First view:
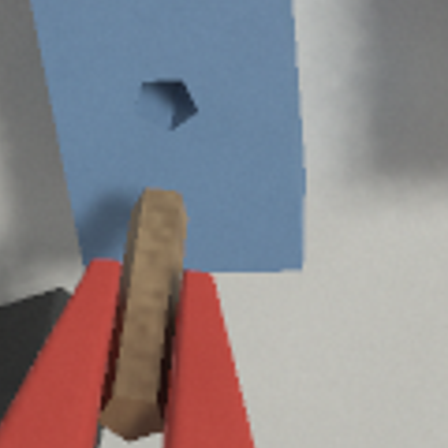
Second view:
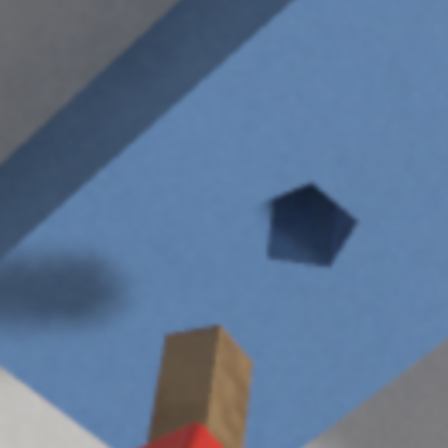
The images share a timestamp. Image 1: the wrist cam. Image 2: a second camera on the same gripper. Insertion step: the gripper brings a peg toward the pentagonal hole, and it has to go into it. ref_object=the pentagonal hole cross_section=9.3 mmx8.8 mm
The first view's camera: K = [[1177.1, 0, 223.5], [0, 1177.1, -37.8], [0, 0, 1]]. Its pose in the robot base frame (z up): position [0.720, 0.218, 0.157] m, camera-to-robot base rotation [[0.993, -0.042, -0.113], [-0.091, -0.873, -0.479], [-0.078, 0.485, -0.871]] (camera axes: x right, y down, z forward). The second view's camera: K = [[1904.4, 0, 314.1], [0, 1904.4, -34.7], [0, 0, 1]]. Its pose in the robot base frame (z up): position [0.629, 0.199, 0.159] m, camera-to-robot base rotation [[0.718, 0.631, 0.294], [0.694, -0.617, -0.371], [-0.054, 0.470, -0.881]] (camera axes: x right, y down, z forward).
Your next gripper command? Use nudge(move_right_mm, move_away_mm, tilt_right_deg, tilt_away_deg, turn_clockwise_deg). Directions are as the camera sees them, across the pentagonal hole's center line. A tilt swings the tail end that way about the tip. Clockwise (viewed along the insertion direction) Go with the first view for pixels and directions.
nudge(-2.1, -10.5, -2, -1, -13)
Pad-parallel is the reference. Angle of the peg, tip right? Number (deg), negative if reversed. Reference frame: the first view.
0
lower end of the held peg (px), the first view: [160, 208]
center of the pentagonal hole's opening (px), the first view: [165, 104]
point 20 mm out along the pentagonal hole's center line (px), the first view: [146, 197]
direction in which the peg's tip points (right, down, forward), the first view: [0.05, -0.50, 0.86]
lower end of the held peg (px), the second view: [204, 358]
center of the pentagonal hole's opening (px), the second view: [304, 227]
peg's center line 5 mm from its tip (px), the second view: [198, 399]
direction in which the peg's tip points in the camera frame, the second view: [0.05, -0.50, 0.86]
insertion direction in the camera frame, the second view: [0.05, -0.47, 0.88]
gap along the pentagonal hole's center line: 9.5 mm
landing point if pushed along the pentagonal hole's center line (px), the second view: [215, 289]
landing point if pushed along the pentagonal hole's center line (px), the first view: [168, 164]
